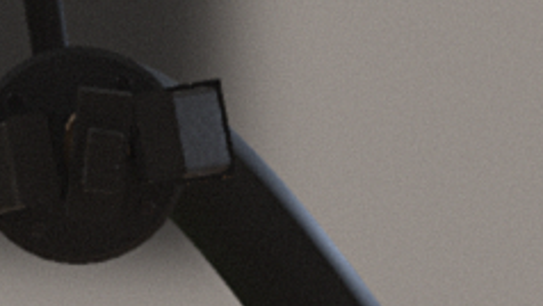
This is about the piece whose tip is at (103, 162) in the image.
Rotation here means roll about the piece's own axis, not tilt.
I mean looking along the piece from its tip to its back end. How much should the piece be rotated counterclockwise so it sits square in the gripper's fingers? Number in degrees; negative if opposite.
16

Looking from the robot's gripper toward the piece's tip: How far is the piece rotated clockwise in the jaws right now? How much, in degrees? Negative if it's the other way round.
-16

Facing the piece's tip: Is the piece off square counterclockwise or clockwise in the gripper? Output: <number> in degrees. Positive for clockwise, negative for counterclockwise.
16
